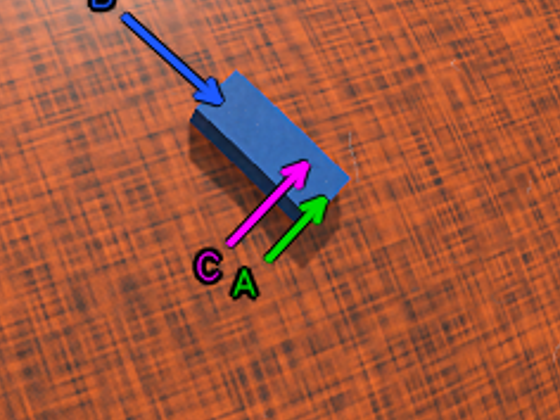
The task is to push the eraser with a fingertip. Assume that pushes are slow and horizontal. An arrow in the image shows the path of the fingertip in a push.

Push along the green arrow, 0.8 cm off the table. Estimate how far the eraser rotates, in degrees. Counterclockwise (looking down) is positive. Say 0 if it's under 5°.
27
